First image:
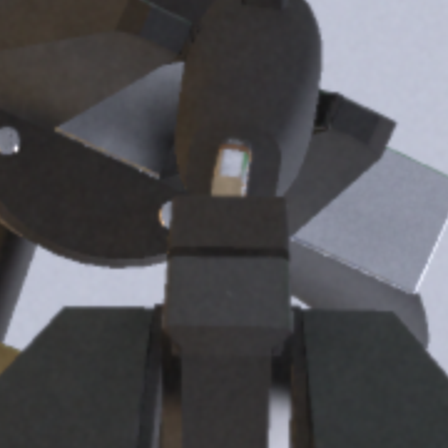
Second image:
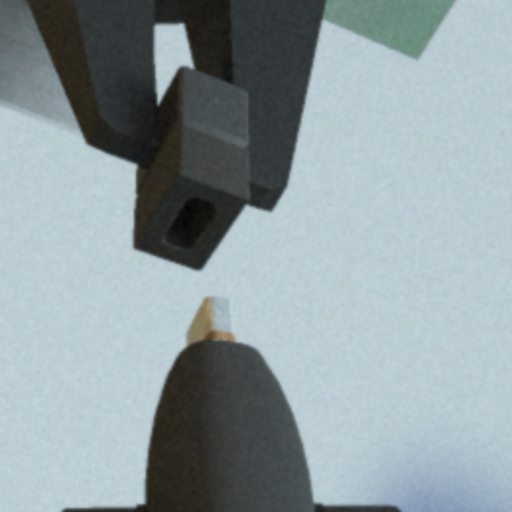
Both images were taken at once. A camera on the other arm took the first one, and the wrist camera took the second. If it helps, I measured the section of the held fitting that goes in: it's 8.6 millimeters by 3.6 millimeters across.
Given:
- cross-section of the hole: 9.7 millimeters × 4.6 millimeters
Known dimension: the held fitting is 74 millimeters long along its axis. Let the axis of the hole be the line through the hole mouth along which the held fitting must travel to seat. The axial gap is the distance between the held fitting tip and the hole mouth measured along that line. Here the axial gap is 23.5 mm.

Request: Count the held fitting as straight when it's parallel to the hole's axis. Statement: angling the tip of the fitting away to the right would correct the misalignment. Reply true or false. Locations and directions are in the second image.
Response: true
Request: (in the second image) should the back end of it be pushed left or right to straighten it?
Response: left
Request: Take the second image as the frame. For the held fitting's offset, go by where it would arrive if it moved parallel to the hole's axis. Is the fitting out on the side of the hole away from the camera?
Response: No
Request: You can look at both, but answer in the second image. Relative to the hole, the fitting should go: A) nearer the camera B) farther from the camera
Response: B
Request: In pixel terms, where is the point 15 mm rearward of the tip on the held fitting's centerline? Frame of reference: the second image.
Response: [217, 415]
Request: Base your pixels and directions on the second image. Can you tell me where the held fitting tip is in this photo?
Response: [207, 318]
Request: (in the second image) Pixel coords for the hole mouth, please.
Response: [189, 225]
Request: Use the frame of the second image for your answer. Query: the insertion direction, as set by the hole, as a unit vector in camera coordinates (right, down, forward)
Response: [0.02, -0.84, 0.54]
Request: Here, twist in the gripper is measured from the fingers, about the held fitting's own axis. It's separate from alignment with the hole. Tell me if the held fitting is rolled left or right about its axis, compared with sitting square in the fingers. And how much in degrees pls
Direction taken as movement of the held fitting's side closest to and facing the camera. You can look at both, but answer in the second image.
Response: 21.0° right
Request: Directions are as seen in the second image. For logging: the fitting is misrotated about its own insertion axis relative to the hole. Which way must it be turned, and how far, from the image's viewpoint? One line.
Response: clockwise 6.2 degrees
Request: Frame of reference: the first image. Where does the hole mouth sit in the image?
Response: [228, 265]
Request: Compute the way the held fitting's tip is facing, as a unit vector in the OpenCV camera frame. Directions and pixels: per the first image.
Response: [-0.13, 0.57, -0.81]
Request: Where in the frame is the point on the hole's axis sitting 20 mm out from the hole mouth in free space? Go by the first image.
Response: [231, 165]
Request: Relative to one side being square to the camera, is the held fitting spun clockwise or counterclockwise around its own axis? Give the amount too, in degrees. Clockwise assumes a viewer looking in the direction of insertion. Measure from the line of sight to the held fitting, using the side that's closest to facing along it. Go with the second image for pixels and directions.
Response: 23.6° clockwise
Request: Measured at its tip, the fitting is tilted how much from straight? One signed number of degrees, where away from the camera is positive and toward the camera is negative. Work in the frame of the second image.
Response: -2.1°
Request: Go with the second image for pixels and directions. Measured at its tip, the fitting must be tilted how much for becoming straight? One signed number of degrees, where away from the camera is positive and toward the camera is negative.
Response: +2.1°
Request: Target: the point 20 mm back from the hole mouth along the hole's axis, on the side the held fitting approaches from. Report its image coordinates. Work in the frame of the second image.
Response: [187, 333]
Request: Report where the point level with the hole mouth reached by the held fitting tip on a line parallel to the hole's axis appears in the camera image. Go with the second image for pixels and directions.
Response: [208, 187]
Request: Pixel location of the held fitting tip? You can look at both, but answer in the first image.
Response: [225, 207]
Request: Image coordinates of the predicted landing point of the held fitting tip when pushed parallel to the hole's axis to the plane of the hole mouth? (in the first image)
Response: [221, 326]
